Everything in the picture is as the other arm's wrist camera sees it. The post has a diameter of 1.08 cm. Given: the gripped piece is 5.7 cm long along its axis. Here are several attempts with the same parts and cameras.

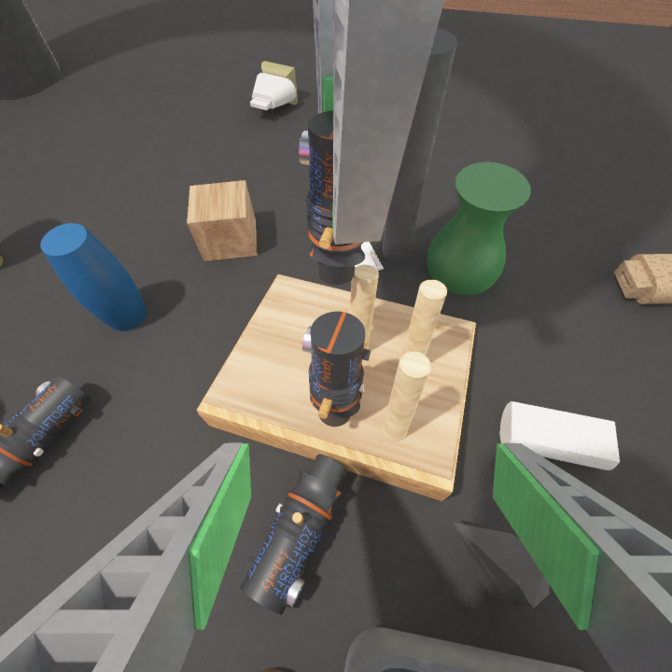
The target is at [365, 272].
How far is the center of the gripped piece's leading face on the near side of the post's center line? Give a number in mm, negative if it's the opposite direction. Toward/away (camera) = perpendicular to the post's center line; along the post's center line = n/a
+2

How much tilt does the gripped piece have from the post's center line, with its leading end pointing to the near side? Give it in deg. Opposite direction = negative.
0

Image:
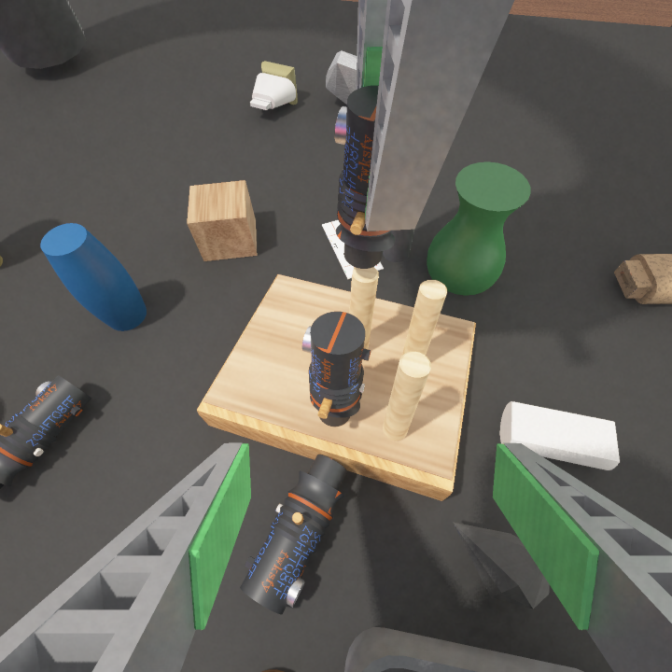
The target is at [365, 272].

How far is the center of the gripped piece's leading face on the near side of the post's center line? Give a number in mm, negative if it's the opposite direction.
0

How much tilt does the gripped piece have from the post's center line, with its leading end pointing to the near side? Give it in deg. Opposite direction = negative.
-6

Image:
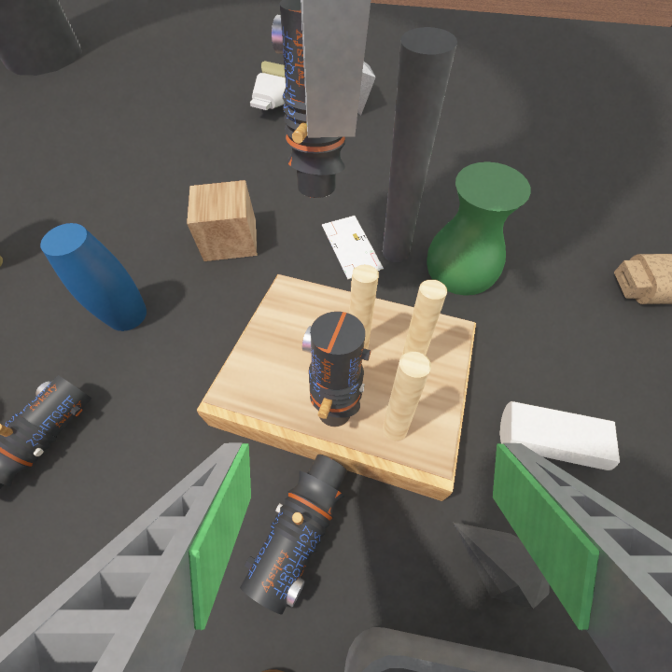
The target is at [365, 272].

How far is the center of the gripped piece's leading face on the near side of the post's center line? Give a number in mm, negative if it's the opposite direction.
-23

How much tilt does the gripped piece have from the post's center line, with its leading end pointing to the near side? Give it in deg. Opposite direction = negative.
0

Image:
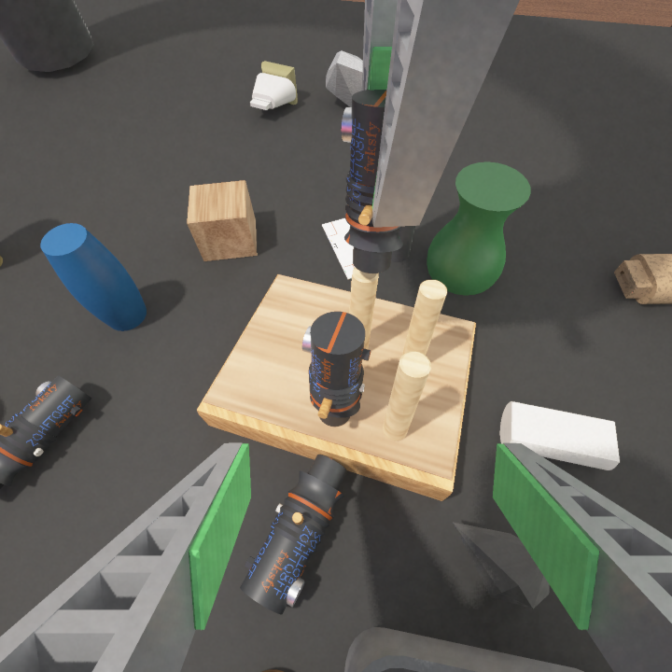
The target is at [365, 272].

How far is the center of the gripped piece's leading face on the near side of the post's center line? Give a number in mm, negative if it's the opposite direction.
+1

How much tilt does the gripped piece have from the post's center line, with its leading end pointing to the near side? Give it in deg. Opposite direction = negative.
+7

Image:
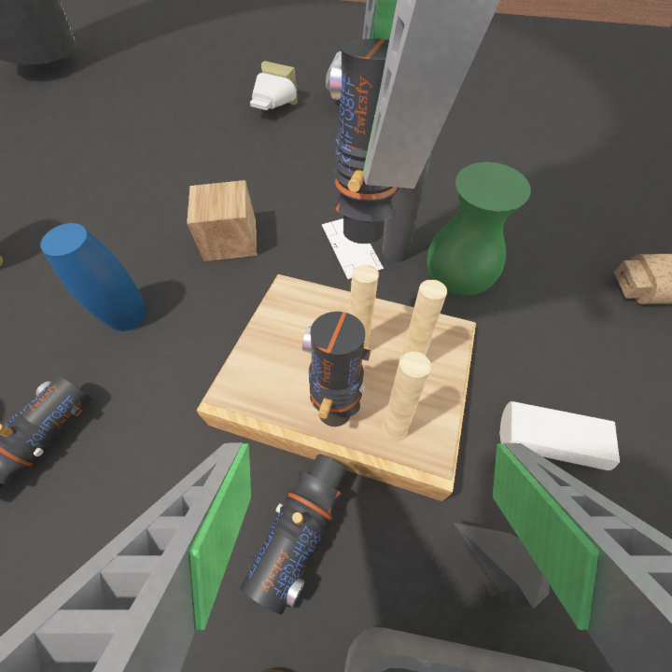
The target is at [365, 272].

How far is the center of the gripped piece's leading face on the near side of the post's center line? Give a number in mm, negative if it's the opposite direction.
-2

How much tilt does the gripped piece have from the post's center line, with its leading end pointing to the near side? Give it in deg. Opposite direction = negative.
+2

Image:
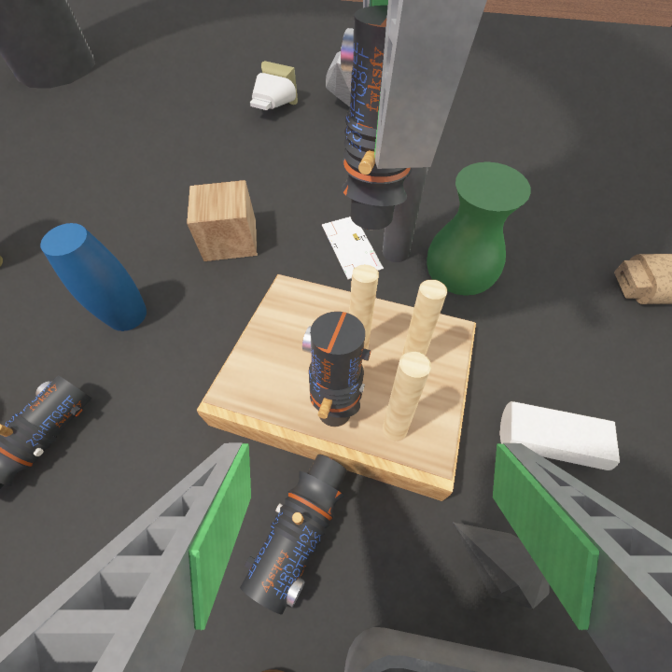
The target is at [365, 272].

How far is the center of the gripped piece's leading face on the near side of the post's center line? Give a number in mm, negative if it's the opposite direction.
0

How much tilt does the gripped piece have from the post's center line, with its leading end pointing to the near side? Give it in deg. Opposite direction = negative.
0

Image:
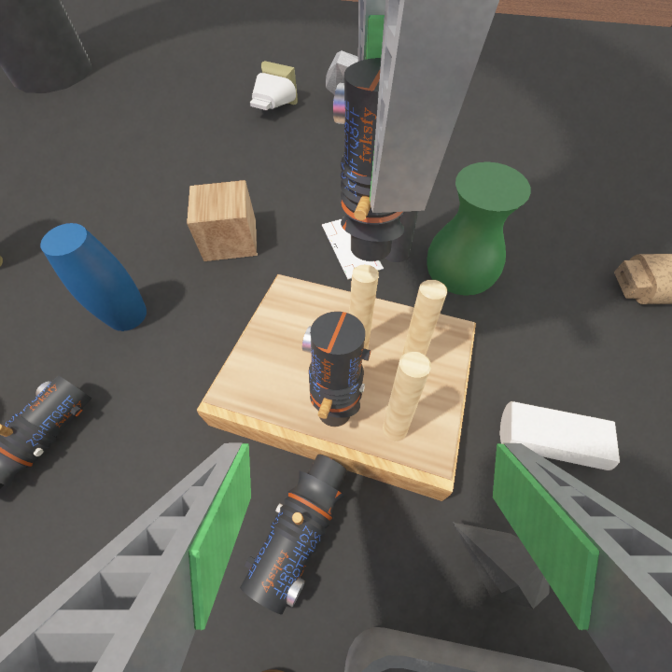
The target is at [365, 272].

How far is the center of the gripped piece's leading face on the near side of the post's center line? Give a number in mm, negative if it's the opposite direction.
+5

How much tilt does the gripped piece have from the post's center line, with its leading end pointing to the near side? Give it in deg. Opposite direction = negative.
-3

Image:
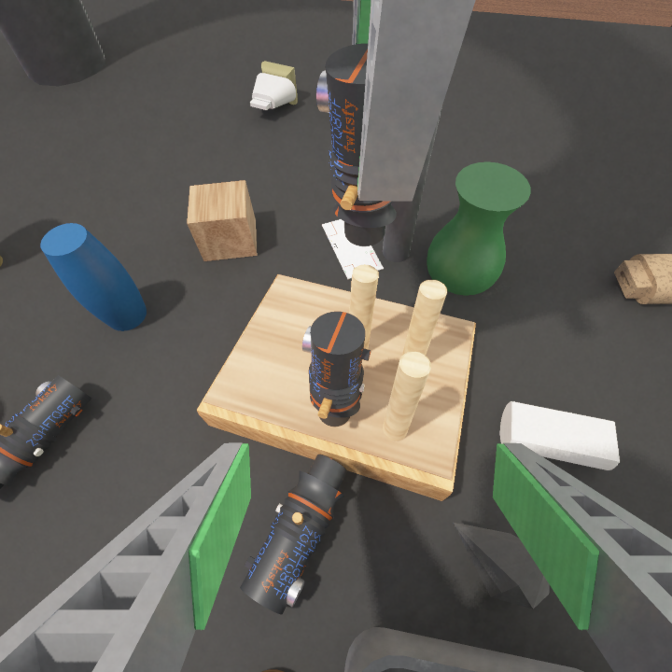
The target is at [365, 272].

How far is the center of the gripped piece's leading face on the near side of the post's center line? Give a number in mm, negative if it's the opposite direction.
0

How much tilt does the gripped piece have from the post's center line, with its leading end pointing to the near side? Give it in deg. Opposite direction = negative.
-9
